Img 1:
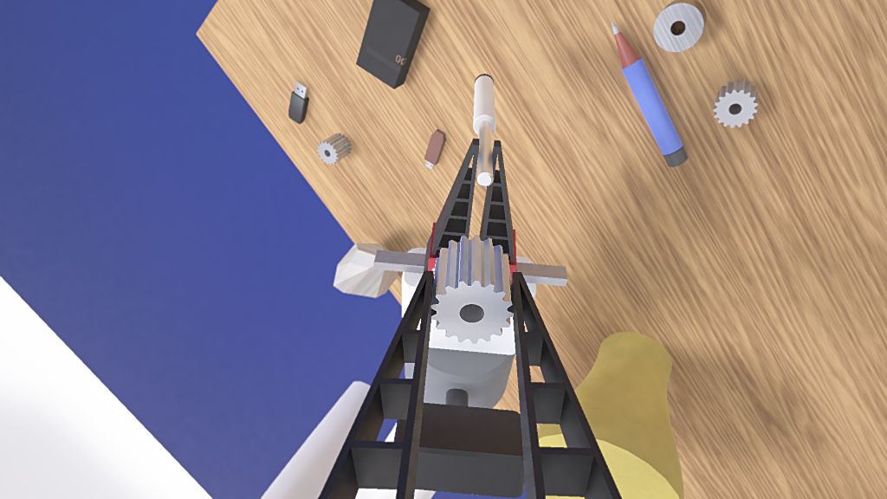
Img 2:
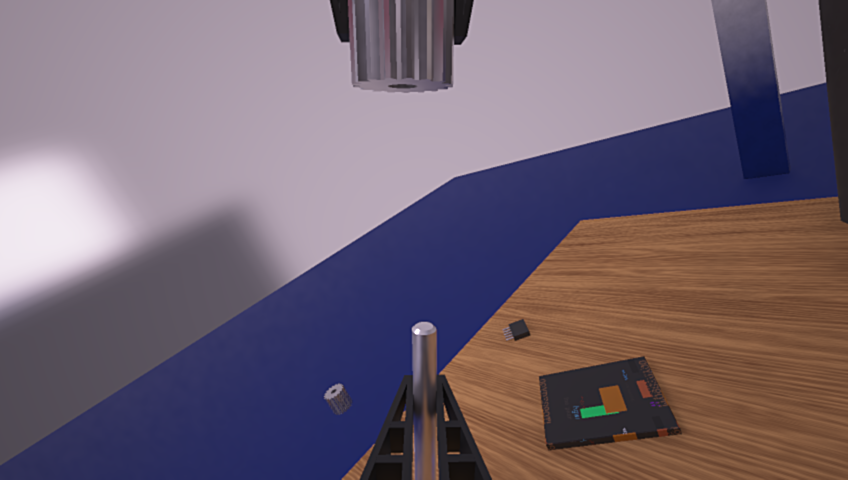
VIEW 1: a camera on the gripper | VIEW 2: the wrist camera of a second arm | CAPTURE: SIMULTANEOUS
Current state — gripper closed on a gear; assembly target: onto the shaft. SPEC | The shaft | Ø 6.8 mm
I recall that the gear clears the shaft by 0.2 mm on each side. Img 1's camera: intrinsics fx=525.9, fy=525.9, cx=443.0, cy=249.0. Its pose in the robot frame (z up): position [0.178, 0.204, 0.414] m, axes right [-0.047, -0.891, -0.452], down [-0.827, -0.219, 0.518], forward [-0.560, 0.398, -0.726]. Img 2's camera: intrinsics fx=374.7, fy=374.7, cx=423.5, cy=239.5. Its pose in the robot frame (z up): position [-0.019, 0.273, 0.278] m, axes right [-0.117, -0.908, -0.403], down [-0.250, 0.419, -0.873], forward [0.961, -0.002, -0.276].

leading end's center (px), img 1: (472, 265)
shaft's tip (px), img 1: (485, 180)
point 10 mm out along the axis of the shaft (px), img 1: (485, 191)
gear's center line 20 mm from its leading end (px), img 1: (472, 305)
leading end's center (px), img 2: (402, 86)
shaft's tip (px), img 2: (424, 326)
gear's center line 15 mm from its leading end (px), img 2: (401, 16)
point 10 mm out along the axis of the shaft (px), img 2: (423, 293)
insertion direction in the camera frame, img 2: [0.01, 0.97, 0.25]
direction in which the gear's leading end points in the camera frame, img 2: [0.00, 0.97, 0.25]
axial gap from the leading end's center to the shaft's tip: 0.0629 m
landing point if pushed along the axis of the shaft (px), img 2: (407, 325)
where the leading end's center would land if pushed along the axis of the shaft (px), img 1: (474, 178)

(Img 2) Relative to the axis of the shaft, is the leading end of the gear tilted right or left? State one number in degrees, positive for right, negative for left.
0

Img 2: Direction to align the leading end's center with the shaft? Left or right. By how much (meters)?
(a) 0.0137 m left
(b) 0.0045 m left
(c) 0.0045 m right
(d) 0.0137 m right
c

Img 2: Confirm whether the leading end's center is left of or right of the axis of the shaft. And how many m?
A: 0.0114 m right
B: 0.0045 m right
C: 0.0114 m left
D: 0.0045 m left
D
